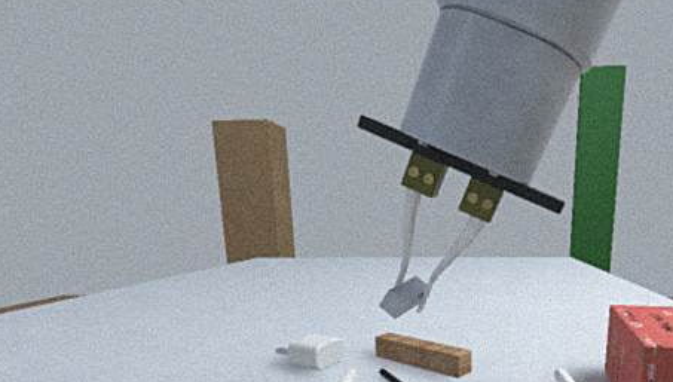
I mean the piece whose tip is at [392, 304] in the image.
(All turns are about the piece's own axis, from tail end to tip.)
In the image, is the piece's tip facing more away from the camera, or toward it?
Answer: toward
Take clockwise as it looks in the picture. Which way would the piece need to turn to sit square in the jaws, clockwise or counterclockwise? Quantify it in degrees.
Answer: counterclockwise, 11°
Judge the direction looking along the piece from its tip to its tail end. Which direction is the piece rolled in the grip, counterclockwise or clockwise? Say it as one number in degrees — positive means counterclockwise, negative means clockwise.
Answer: -11
